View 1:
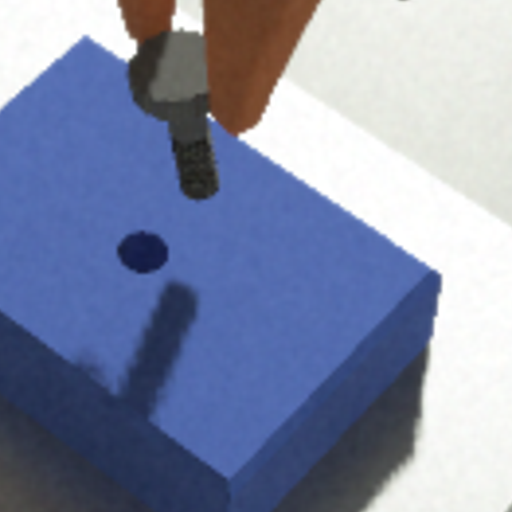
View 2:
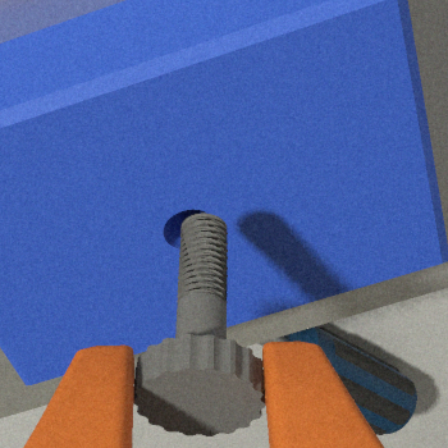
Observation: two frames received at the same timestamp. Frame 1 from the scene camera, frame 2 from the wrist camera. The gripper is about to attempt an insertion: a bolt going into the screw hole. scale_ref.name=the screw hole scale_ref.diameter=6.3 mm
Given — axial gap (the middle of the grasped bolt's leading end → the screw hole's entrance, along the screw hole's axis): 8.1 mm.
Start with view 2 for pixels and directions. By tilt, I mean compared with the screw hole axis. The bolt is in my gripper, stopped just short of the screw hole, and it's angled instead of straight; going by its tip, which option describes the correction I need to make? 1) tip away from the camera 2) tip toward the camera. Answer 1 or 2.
1

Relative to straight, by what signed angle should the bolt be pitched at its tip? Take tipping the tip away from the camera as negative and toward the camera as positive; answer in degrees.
-5.4°

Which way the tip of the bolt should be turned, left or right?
It should be turned to the left.

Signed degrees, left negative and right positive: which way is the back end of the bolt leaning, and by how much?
-10.5°

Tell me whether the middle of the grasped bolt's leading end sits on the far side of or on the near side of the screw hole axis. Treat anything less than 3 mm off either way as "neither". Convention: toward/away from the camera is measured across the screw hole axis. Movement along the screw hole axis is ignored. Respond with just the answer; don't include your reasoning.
Near side

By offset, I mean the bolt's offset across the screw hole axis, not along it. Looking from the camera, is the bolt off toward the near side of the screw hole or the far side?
Near side

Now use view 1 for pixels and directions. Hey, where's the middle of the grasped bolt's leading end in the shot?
[200, 186]

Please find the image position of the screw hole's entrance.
[143, 252]

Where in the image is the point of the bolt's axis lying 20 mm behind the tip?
[177, 71]

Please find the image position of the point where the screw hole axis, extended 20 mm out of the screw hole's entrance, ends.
[151, 148]

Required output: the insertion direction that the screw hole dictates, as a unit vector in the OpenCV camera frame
[-0.02, 0.75, 0.66]

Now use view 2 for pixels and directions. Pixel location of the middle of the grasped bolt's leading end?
[204, 227]

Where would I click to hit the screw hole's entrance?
[190, 230]

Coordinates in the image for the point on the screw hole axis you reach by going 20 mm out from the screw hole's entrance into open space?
[216, 362]

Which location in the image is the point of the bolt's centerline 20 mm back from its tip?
[199, 393]

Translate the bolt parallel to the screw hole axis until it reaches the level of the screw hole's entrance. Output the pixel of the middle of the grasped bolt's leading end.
[193, 178]

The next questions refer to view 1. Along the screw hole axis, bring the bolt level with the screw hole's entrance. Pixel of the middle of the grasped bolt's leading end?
[196, 227]
